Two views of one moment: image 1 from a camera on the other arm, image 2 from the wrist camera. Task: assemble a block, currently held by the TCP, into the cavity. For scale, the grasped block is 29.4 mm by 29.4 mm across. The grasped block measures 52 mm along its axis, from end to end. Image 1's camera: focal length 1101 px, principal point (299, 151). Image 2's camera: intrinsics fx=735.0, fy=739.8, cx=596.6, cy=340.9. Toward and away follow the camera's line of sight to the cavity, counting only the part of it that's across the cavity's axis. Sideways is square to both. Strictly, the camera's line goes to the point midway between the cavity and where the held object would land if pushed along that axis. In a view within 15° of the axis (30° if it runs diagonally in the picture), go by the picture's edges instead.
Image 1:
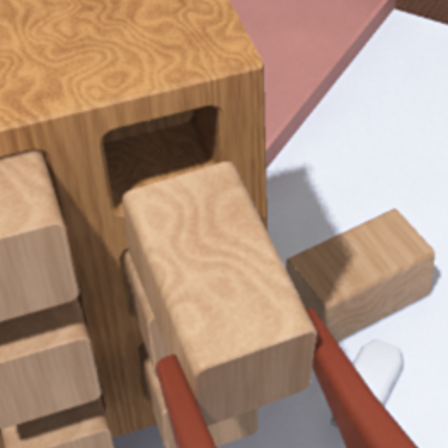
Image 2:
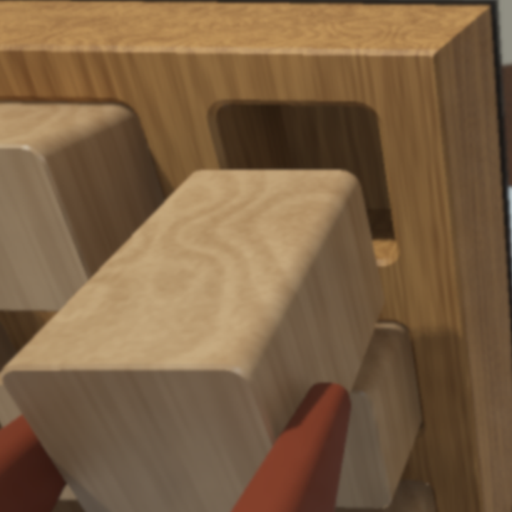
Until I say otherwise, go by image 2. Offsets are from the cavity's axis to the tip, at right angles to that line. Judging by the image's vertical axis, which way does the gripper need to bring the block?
Up
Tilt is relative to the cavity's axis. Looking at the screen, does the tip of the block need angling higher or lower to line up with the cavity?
Lower
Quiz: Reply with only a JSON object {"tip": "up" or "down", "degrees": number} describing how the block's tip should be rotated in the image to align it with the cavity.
{"tip": "down", "degrees": 7}
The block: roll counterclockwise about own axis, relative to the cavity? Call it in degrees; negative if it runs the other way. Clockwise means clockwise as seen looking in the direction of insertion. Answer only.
0
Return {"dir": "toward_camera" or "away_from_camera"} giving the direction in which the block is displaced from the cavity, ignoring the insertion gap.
{"dir": "away_from_camera"}
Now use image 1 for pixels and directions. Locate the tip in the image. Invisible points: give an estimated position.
(180, 209)
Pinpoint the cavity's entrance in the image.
(166, 162)
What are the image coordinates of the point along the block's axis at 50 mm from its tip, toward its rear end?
(252, 372)
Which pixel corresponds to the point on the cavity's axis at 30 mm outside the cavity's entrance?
(200, 245)
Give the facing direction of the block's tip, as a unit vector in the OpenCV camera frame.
[-0.40, -0.72, 0.56]
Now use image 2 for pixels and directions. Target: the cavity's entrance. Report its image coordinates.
(307, 187)
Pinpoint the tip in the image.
(293, 244)
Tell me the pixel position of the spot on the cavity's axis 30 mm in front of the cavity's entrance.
(236, 253)
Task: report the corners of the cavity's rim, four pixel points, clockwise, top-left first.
(208, 105), (374, 107), (397, 261), (248, 258)
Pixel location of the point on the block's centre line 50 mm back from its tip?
(171, 442)
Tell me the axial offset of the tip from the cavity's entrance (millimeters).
11 mm
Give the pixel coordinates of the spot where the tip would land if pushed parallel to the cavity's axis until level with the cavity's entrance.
(314, 221)
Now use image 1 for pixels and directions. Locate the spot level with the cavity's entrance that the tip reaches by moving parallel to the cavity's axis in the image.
(168, 180)
